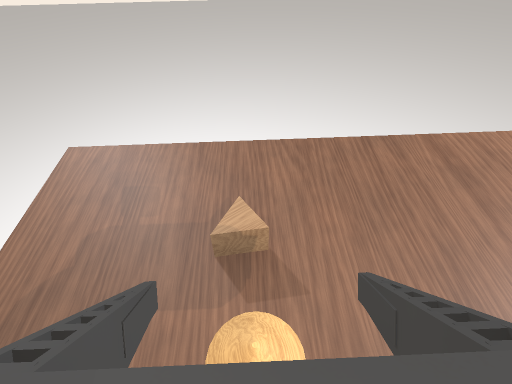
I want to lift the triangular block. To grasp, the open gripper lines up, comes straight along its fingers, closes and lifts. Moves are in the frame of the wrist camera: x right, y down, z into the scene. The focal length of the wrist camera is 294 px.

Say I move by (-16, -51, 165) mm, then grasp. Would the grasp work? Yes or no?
No

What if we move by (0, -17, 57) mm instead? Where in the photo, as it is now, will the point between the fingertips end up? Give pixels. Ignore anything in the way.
(257, 233)

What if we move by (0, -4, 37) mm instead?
(257, 262)

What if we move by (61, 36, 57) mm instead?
(353, 317)

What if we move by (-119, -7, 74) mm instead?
(85, 243)
